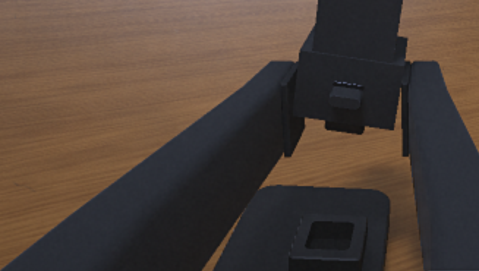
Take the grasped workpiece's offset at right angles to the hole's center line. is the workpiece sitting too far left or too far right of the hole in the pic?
too far right
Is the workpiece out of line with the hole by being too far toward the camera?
No
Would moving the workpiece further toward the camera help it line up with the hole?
Yes
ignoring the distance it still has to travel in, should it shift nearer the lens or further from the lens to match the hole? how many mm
nearer the lens, 10.9 mm
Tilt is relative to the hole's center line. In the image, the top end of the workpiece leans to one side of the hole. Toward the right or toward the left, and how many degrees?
Toward the right, 6°
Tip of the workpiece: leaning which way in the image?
Left
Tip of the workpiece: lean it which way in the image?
Right
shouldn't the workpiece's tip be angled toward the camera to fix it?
yes
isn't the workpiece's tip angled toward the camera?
no
